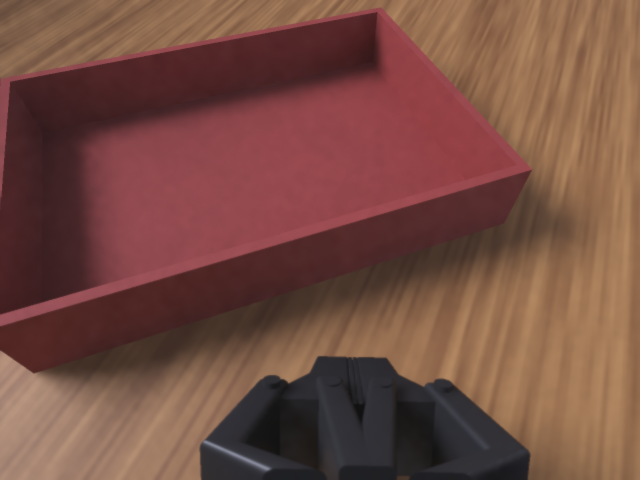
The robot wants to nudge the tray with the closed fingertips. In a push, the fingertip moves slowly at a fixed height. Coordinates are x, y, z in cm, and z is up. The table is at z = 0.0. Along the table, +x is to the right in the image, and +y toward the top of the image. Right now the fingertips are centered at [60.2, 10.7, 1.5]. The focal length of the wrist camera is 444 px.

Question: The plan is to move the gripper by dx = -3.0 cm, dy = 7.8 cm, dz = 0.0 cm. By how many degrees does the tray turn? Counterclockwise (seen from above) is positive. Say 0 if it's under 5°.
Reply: 0

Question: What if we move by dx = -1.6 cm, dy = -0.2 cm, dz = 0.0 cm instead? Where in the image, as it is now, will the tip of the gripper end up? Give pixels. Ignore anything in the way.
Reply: [299, 395]

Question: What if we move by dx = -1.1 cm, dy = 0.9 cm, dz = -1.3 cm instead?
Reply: [315, 373]

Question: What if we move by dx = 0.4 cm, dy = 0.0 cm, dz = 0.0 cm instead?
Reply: [365, 388]
